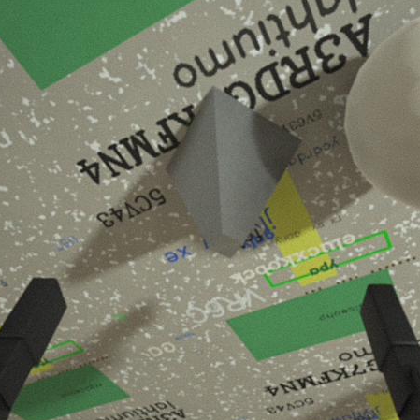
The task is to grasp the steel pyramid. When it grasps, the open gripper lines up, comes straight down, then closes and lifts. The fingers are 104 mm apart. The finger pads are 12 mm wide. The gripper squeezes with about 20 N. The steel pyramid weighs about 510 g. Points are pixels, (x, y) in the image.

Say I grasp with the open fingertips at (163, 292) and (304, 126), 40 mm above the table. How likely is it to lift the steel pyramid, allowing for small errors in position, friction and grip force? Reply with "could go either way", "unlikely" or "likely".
could go either way
